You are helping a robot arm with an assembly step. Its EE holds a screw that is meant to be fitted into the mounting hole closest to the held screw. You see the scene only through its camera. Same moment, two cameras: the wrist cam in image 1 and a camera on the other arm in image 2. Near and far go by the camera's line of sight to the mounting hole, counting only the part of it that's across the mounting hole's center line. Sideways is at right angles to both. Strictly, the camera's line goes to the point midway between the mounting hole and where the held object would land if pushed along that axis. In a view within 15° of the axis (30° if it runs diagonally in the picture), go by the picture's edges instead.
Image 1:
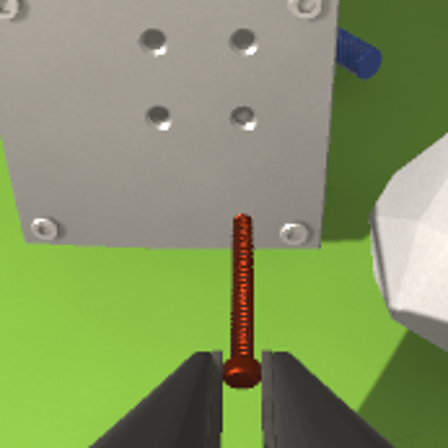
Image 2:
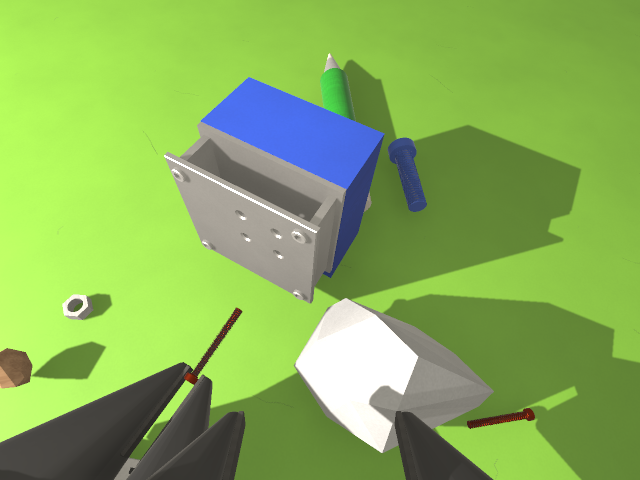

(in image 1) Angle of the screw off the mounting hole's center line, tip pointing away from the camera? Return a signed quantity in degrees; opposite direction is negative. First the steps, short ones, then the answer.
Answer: Tip at (242, 220)
20 mm back along its center line: (242, 333)
If it were straight, that would be at (242, 327)
The difference has a component of 6.8 px away from the camera
At about 5.07 px/mm, that's 6.8 / 5.07 = 1.3 mm
Its rear end leans asin(1.3 / 20) = 4° that way, so its tip points towards the camera
=> -4
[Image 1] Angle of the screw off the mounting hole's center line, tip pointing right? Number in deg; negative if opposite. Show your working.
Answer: Tip at (242, 220)
20 mm back along its center line: (242, 333)
If it were straight, that would be at (242, 327)
The difference has a component of 0.4 px left
At about 8.13 px/mm, that's 0.4 / 8.13 = 0.0 mm
Its rear end leans asin(0.0 / 20) = 0° that way
=> 0
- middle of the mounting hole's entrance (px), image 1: (244, 118)
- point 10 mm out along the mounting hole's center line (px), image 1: (244, 153)
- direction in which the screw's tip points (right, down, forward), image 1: [0.00, -0.51, 0.86]
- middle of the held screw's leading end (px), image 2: (239, 309)
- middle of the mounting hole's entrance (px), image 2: (278, 254)
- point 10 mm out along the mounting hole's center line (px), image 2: (263, 275)
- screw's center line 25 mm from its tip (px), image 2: (193, 376)
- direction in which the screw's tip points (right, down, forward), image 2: [0.49, -0.77, 0.42]
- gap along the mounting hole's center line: 24.6 mm
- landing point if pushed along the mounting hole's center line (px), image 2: (278, 255)
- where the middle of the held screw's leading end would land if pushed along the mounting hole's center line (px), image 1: (242, 124)
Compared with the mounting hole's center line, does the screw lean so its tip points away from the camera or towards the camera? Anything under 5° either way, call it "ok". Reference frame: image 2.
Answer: ok
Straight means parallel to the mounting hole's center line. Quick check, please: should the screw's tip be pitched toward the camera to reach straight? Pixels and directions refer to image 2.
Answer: No
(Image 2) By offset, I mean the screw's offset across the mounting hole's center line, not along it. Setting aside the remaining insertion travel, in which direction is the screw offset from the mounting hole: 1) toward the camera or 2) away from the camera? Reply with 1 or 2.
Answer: 2
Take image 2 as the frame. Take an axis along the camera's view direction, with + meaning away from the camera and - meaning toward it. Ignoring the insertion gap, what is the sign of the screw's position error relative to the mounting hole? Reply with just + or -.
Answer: +
